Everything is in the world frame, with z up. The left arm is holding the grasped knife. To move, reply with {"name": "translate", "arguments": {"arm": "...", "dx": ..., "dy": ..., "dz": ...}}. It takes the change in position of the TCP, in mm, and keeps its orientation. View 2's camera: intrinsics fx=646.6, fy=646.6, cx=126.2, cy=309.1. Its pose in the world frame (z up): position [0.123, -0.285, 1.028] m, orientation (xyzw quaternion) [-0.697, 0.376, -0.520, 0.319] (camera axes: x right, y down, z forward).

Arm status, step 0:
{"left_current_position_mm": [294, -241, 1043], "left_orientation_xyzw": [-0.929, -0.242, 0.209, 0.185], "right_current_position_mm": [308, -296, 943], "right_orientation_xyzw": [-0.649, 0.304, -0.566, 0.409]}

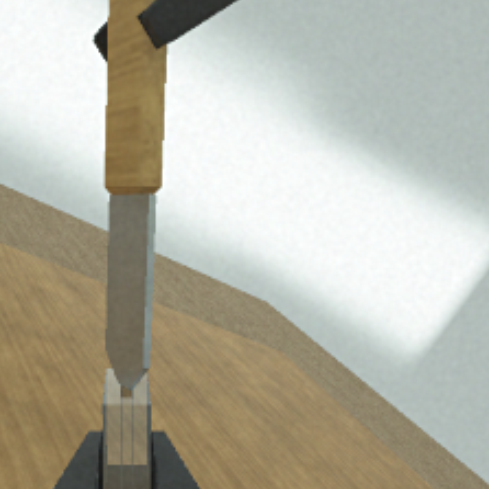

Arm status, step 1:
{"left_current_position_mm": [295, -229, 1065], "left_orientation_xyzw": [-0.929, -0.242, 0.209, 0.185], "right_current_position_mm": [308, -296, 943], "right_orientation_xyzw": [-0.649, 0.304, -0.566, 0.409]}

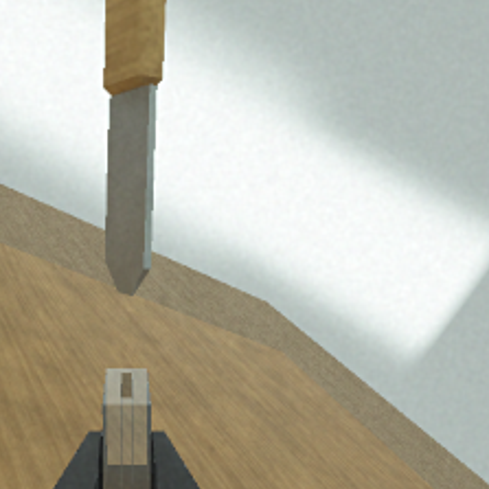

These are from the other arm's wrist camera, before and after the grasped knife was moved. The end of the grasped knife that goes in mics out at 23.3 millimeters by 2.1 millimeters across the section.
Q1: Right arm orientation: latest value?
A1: [-0.649, 0.304, -0.566, 0.409]
